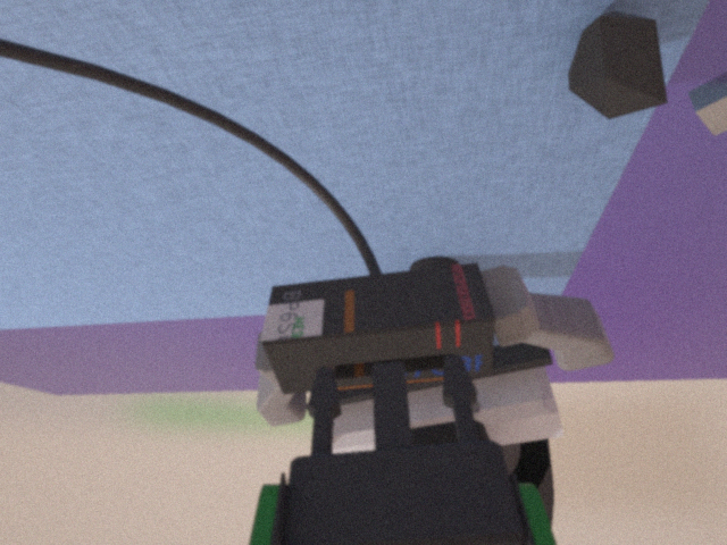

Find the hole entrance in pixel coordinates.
x=387, y=367
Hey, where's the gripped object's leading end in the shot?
x=388, y=368
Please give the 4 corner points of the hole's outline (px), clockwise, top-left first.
x=317, y=366, x=456, y=353, x=457, y=367, x=322, y=380
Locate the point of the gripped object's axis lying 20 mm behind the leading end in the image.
x=394, y=446
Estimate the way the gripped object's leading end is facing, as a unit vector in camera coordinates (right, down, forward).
[-0.01, -0.64, 0.77]
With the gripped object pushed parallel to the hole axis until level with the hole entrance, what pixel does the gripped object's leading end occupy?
x=386, y=328
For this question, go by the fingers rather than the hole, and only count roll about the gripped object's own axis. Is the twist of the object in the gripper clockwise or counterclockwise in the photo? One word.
counterclockwise
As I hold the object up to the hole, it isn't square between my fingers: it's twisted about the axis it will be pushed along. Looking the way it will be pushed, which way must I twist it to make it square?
Clockwise
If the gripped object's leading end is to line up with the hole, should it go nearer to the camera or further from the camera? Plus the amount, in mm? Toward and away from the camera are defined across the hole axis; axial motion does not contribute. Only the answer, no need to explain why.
16 mm further
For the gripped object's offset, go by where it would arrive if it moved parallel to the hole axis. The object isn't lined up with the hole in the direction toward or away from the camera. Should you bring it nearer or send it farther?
Farther
